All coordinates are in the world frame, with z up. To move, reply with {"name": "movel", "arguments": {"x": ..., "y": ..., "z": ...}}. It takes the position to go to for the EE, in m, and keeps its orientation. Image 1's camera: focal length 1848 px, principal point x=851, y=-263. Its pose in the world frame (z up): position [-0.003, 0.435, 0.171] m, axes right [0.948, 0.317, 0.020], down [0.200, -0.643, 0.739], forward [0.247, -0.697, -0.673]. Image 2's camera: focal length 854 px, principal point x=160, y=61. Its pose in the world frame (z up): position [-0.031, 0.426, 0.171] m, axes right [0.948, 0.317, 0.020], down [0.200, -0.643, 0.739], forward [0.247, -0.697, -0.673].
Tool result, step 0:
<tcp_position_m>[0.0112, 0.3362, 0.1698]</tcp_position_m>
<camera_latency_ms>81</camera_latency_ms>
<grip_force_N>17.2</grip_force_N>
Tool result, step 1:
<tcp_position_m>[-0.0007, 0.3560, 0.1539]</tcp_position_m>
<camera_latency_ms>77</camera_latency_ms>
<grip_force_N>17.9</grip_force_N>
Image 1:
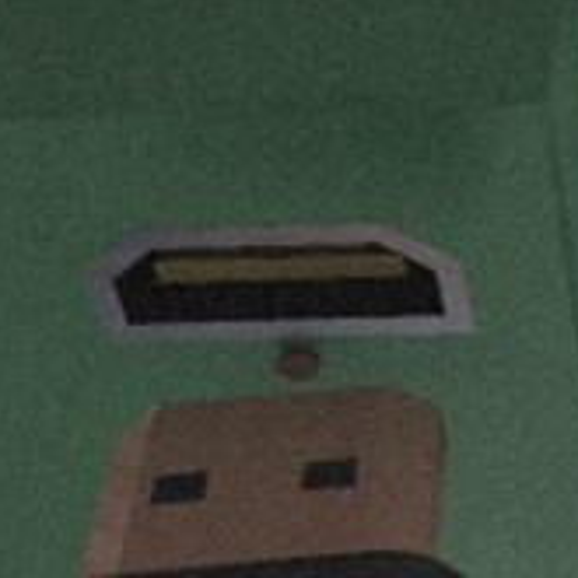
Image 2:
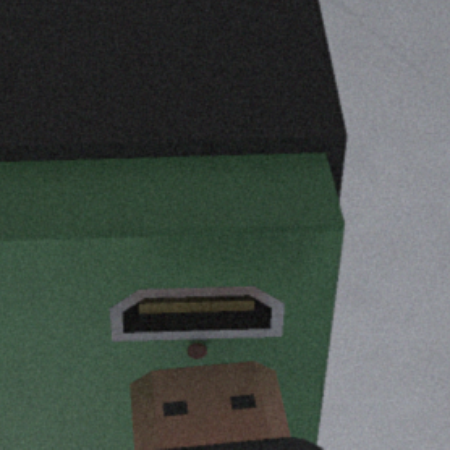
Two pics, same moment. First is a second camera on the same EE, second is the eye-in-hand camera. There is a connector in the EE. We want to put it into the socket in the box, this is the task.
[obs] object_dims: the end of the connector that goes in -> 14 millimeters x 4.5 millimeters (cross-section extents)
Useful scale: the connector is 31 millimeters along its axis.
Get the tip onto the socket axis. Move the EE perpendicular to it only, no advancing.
{"name": "movel", "arguments": {"x": -0.0025, "y": 0.3599, "z": 0.1528}}
